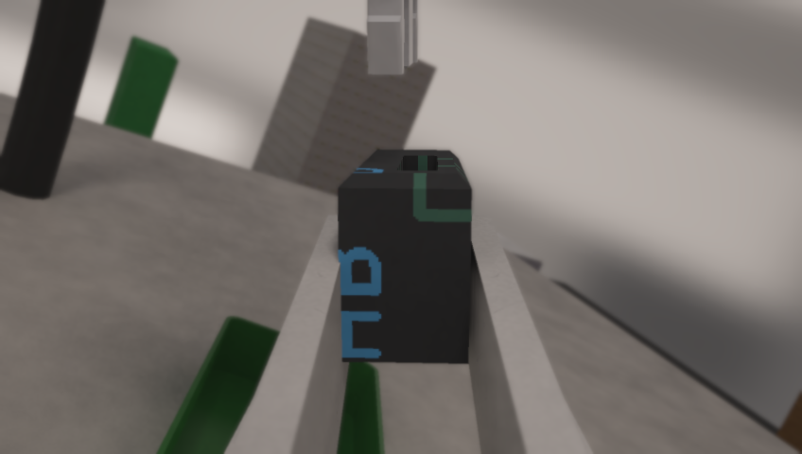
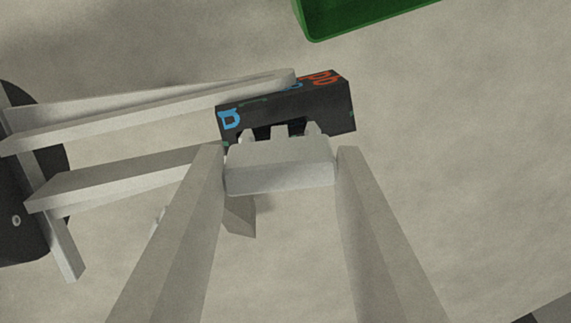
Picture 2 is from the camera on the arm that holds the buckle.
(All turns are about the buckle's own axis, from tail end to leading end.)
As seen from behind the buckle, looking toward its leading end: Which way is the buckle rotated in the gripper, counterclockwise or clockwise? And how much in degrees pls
8 degrees counterclockwise
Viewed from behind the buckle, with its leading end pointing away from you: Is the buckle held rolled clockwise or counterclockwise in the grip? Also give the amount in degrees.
8 degrees counterclockwise
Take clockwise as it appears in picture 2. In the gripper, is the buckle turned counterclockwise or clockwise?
counterclockwise
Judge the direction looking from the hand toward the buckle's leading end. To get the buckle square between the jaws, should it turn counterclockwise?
no
